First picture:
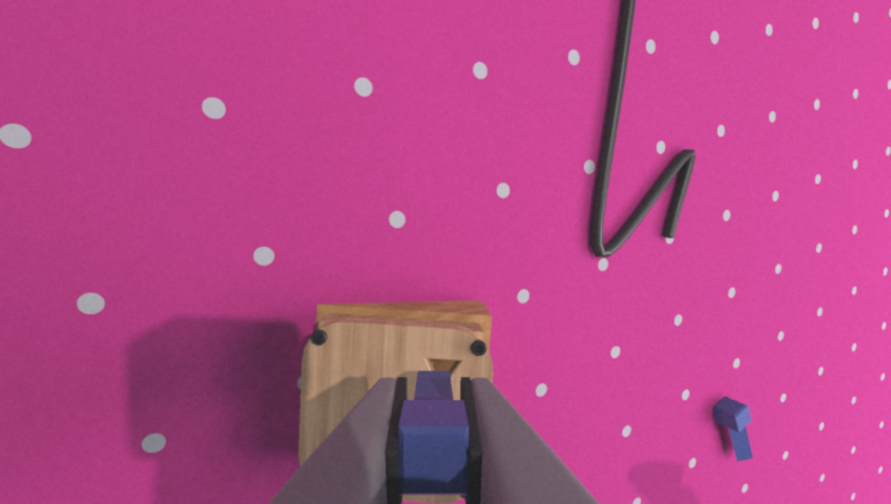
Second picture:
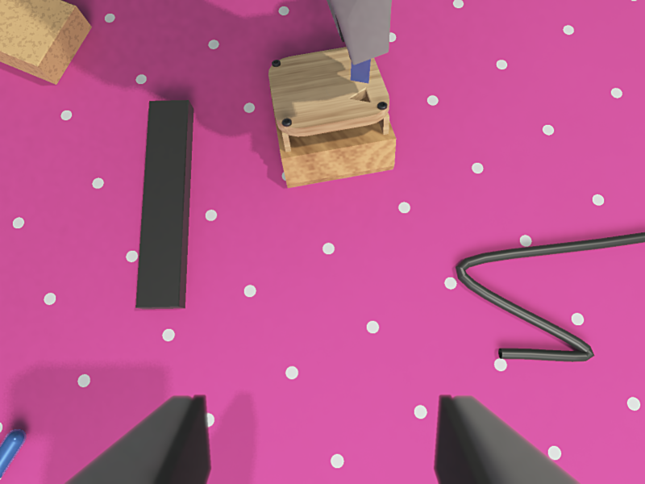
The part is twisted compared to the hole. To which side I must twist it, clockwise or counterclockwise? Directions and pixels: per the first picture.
Clockwise

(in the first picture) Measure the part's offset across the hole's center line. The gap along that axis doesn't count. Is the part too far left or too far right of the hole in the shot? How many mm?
Left, 3 mm

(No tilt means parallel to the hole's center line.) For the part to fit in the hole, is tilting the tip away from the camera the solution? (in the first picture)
No

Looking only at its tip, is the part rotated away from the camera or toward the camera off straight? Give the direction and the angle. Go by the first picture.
Away from the camera, 4°

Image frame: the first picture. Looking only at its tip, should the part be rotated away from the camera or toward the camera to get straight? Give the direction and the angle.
Toward the camera, 4°
